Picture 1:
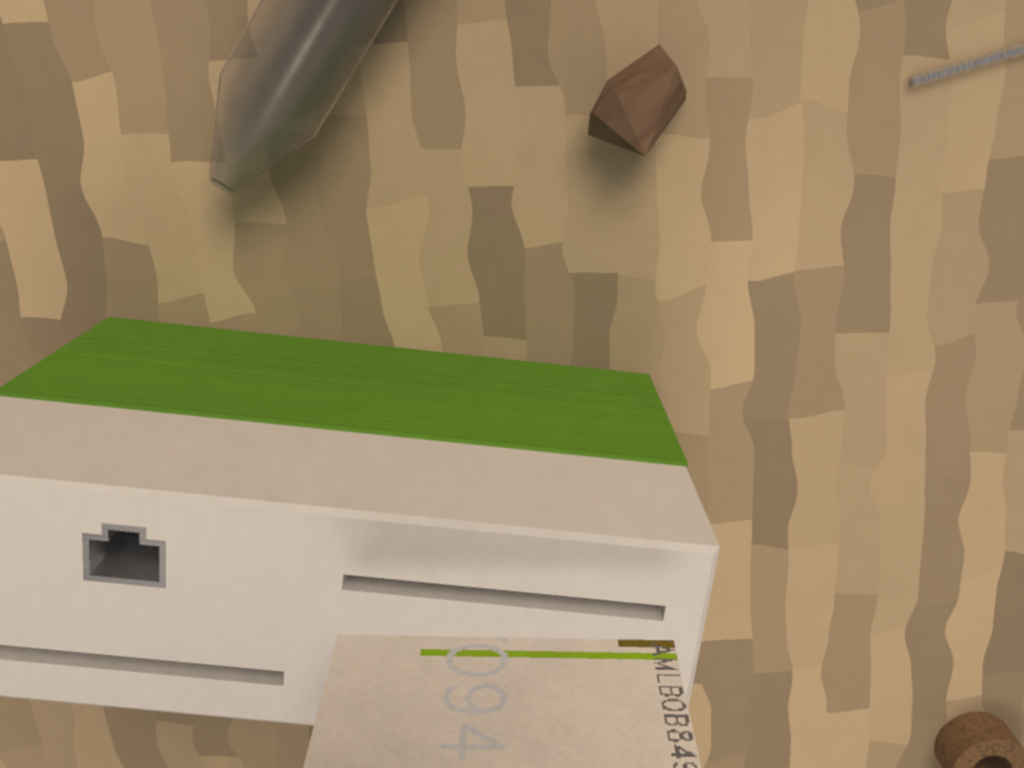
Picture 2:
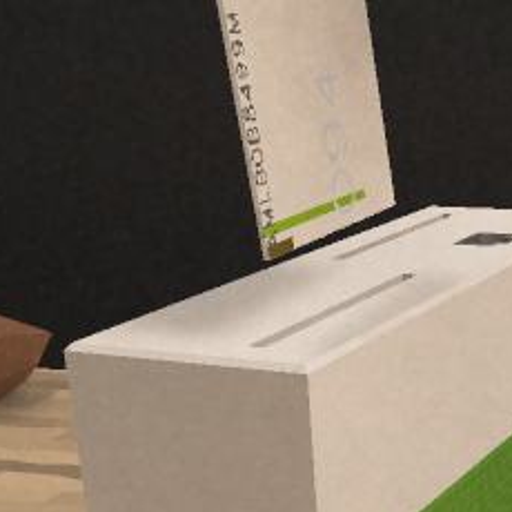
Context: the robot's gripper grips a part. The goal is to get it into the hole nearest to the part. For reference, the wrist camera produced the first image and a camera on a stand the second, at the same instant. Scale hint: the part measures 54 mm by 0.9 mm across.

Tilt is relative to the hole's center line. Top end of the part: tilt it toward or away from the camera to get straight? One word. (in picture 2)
toward
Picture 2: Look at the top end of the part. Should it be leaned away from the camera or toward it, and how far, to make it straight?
Toward the camera, 3 degrees
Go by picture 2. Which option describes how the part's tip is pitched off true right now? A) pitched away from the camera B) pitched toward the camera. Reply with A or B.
B
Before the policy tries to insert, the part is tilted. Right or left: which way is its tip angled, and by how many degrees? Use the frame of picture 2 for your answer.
Right, 6 degrees
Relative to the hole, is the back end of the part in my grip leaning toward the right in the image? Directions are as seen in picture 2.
No
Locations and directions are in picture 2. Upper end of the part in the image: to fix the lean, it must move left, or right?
right
